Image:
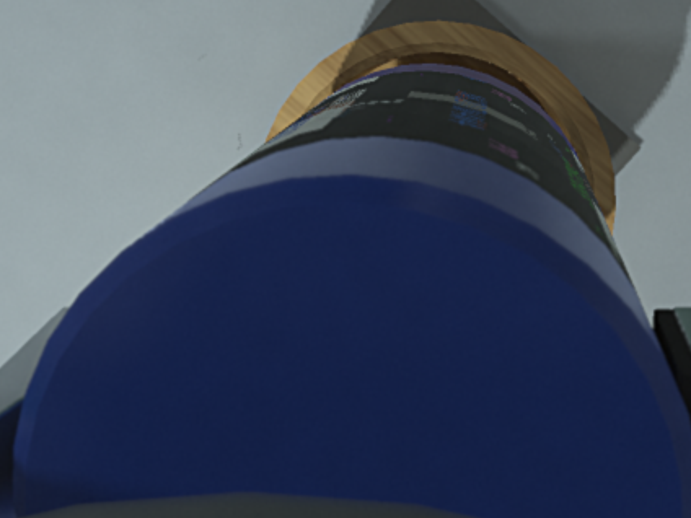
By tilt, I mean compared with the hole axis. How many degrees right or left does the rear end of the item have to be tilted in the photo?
2.1° right.
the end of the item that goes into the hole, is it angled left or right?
right
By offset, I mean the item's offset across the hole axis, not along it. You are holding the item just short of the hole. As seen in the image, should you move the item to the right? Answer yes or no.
Yes
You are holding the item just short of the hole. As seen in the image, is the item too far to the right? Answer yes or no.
No
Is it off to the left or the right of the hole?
left
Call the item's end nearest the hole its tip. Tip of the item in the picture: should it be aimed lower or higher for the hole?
lower
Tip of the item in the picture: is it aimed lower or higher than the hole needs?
higher
